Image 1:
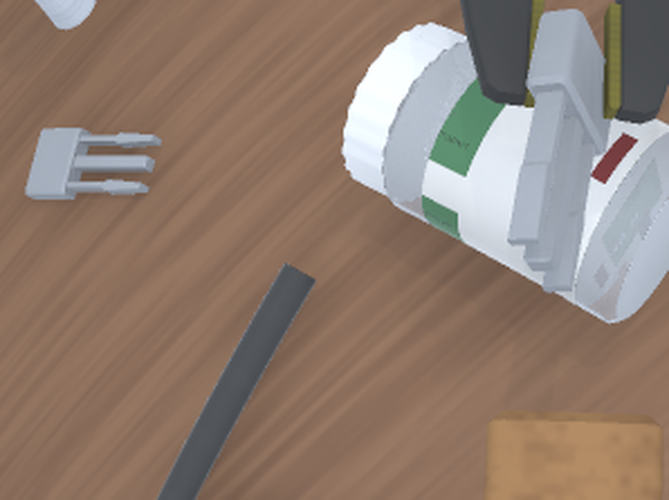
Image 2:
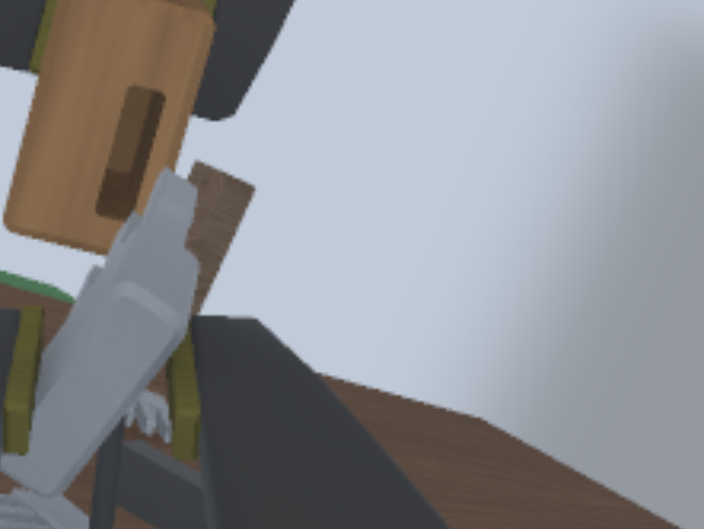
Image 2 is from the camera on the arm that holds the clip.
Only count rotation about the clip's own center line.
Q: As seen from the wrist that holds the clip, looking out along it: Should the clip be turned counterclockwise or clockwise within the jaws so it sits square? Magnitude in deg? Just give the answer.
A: counterclockwise, 32°

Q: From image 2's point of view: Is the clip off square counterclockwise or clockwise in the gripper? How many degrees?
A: clockwise, 32°

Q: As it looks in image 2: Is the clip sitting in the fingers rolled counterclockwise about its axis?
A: no
